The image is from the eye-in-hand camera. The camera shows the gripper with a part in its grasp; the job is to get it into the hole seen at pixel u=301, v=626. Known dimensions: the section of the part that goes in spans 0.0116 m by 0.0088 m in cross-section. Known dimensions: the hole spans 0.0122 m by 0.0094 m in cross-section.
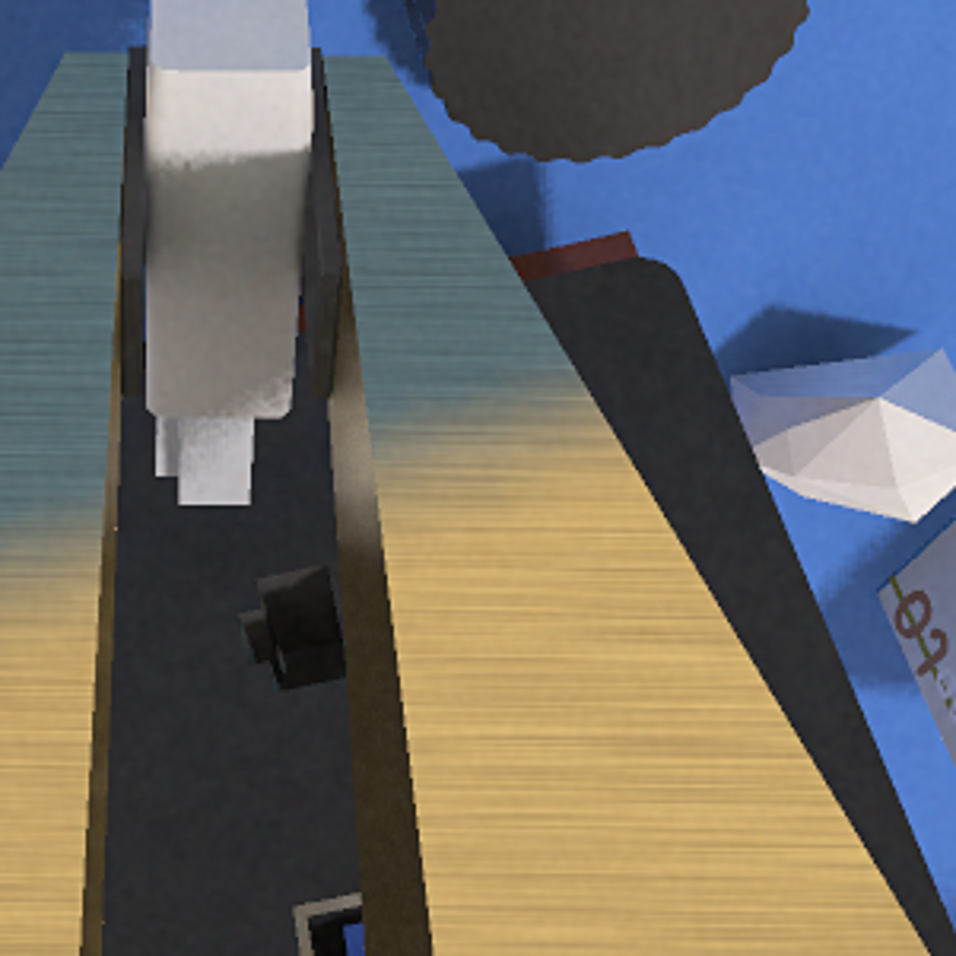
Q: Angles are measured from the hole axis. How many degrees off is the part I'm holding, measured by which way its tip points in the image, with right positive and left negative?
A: -13.5°
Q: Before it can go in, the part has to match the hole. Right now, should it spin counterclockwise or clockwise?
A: counterclockwise
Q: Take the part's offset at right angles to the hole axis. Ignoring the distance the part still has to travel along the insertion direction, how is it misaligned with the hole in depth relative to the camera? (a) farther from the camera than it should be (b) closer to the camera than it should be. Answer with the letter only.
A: a
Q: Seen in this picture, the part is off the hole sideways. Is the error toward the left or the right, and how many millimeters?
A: Toward the left, 3 mm
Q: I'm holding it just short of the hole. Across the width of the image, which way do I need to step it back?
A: To the right.
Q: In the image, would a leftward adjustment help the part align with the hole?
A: No
